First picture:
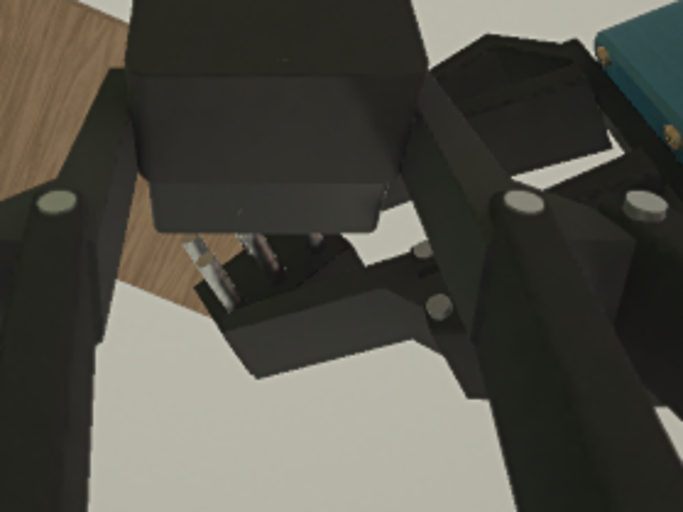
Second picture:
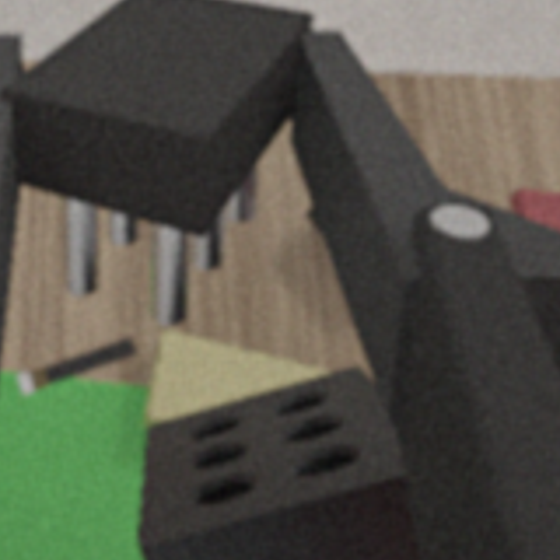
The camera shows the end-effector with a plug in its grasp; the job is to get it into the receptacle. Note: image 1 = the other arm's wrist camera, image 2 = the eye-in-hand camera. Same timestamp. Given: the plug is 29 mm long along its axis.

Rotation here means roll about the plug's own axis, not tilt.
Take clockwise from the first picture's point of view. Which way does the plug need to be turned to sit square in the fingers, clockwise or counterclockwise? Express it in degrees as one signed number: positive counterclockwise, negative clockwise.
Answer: -27.9
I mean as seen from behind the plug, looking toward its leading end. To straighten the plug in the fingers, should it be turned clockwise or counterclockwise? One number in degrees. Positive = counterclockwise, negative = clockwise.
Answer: 27.9
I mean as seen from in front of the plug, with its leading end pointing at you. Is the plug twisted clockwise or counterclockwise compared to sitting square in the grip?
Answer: Counterclockwise
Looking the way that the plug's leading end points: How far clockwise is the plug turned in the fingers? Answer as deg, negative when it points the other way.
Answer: 27.9
